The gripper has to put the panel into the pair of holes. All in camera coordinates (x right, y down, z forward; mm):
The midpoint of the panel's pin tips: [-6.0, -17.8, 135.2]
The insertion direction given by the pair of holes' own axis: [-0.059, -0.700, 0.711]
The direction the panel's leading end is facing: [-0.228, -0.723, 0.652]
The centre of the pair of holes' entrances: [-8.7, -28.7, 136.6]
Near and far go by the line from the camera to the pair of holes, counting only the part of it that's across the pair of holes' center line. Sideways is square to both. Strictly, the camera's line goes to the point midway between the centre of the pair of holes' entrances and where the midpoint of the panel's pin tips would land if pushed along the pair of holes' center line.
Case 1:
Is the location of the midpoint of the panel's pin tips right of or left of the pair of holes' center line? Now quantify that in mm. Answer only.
2.2 mm right

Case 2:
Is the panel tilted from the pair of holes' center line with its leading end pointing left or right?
left

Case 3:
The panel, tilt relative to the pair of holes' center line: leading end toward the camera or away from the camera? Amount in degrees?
3 degrees toward

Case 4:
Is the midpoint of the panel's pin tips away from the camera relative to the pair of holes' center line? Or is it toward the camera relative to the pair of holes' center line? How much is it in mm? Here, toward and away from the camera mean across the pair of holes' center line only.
6.8 mm away
